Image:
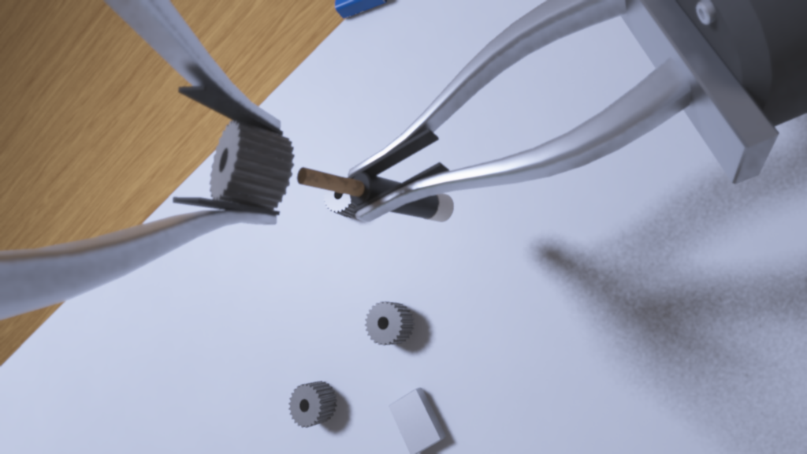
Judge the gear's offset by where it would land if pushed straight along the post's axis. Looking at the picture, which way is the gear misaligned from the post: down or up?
Down
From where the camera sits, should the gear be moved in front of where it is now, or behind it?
behind
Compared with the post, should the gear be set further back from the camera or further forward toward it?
Further back
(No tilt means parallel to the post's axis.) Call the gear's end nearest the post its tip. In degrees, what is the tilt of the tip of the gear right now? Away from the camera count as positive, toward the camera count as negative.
-6.3°
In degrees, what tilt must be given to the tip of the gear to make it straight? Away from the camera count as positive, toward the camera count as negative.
+6.3°
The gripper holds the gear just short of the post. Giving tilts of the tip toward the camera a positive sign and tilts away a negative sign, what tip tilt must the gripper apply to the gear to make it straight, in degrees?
-6.3°
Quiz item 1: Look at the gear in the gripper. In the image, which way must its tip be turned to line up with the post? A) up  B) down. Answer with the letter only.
A
